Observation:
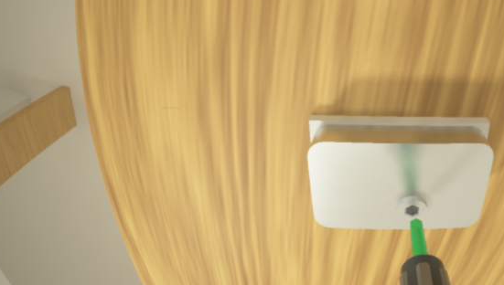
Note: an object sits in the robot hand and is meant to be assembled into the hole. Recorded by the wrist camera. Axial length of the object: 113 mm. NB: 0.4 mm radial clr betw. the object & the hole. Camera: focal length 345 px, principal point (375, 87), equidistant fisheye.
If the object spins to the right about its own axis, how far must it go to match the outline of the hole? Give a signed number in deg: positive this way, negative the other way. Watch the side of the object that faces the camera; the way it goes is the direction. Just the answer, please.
0.8
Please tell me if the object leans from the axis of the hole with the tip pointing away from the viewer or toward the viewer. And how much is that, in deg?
13.5° away
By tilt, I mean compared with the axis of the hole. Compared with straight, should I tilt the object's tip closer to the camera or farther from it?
Closer to the camera.
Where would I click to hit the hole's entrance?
(412, 211)
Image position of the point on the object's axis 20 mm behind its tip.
(418, 244)
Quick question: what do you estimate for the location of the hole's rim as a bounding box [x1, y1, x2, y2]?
[405, 206, 418, 216]
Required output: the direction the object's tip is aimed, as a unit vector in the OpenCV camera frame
[0.04, -0.14, 0.99]
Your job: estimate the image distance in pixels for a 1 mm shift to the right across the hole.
1.9
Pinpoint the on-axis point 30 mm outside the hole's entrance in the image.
(417, 252)
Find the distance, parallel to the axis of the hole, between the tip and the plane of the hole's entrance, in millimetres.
9 mm
